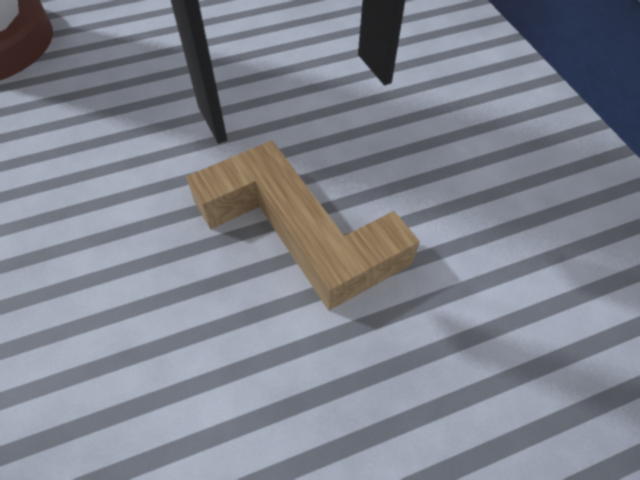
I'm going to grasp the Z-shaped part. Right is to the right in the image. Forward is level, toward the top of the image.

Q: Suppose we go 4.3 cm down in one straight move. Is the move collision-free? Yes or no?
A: Yes
